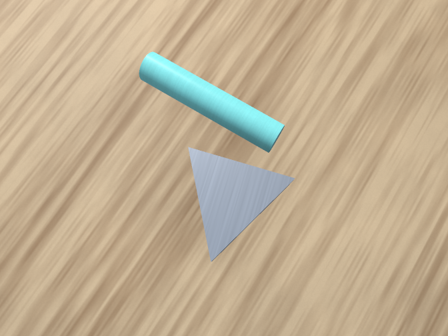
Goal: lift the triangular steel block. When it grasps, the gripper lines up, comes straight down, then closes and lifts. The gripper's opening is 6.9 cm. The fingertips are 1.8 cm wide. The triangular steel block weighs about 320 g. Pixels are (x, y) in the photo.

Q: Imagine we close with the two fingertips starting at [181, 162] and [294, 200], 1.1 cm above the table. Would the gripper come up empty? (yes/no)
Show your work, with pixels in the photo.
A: Way in: clear.
The fingers overlap it by 1.4 cm from their tips.
Width at the pads: 5.9 cm
Once gripped, the pads press on it head-on.
Weight: about 320 g
Center of mass: [231, 198], 1.4 cm horizontally from the middle of where it's gripped
The pads can hold that.
Answer: no
